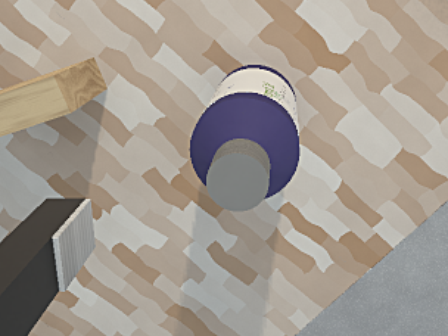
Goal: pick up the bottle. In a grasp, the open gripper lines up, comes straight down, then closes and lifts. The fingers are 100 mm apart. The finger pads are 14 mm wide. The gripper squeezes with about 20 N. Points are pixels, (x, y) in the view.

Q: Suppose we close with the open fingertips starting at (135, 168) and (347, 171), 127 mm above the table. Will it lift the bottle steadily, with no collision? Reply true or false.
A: true
